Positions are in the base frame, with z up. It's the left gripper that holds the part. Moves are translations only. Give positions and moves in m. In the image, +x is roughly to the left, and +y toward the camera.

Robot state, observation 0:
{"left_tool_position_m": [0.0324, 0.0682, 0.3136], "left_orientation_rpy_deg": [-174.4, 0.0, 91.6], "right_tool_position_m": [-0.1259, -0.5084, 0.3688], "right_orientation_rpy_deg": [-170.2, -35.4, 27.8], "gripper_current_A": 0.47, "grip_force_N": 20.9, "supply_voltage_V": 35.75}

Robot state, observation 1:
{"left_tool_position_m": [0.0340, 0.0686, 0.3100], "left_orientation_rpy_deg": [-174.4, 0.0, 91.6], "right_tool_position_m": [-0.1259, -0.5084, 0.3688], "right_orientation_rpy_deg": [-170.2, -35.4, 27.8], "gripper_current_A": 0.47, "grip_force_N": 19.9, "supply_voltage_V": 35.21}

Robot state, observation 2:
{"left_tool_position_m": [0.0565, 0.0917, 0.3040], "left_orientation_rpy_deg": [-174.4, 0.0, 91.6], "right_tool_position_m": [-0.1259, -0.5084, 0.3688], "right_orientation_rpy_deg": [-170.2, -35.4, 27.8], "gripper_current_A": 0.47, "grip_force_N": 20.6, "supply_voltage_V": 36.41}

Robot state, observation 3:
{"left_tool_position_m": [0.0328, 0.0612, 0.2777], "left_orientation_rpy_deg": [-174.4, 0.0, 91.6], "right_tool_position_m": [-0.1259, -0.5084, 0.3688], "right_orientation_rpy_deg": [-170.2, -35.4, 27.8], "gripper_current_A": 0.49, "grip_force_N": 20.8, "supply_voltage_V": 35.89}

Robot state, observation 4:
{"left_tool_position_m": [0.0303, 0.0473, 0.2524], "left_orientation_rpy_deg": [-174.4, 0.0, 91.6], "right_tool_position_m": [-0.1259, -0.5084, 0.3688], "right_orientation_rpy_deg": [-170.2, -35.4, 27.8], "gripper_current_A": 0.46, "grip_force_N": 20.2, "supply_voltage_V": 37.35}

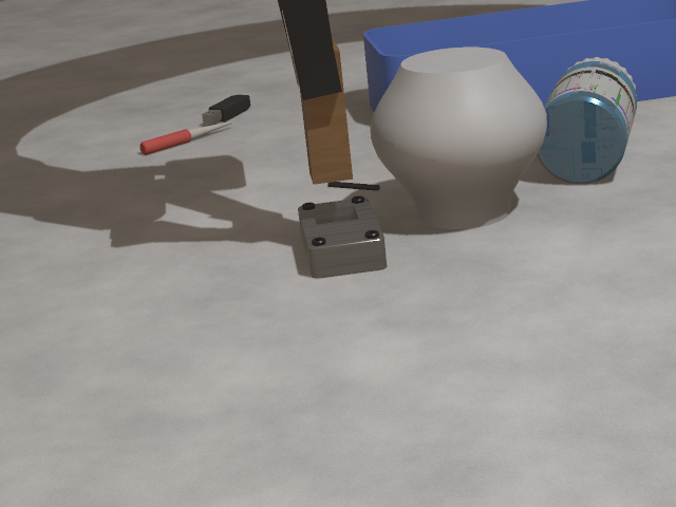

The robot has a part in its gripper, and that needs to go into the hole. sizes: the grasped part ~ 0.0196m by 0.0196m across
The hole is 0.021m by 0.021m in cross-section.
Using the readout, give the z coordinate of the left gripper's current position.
0.2524 m

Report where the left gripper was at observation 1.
[0.0340, 0.0686, 0.3100]

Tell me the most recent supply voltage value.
37.35 V
